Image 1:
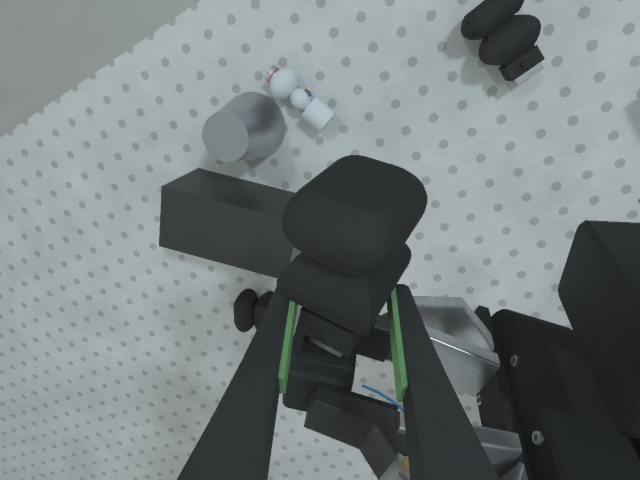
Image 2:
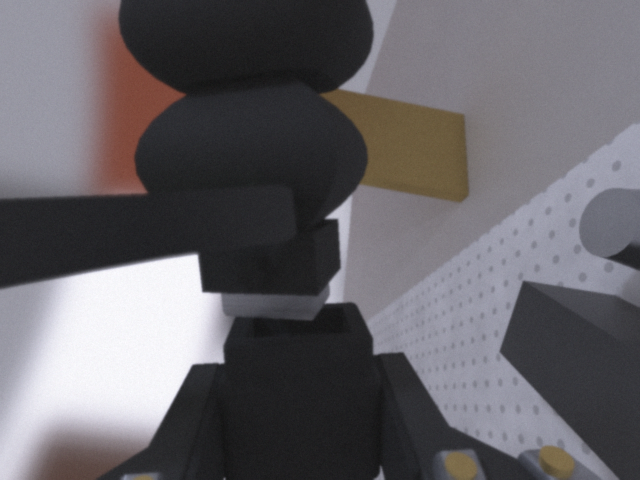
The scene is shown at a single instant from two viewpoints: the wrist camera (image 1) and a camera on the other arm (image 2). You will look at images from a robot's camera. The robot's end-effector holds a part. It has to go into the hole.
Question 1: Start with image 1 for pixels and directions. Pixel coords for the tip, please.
[336, 332]
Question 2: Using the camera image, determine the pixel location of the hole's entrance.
[326, 331]
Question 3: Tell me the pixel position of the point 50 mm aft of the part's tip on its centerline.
[355, 224]
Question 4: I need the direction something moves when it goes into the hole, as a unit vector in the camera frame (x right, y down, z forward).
[-0.08, 0.81, 0.58]
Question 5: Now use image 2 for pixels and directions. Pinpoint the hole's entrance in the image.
[298, 321]
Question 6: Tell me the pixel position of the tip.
[279, 307]
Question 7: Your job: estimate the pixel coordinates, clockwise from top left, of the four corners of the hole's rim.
[252, 311], [342, 307], [352, 332], [244, 338]
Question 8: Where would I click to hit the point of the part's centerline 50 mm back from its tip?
[258, 61]
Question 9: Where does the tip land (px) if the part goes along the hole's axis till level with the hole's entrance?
[280, 329]
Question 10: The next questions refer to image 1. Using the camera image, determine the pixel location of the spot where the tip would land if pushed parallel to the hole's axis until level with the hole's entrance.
[335, 340]
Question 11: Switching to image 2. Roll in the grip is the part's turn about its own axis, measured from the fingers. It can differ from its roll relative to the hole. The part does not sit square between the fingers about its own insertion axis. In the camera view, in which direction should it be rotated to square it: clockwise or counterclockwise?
Counterclockwise
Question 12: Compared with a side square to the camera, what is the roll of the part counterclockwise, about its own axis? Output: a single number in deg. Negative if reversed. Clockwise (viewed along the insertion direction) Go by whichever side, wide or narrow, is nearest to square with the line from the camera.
-23
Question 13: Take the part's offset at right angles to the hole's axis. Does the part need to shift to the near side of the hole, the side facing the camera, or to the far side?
far
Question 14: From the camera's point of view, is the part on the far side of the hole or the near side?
The near side
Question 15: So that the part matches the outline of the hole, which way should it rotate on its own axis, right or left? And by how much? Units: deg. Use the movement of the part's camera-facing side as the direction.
right, 19°
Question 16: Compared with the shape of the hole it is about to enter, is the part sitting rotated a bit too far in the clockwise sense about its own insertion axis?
Yes
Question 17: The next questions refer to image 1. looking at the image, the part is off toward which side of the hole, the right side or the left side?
the right side
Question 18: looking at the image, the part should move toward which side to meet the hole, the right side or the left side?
the left side
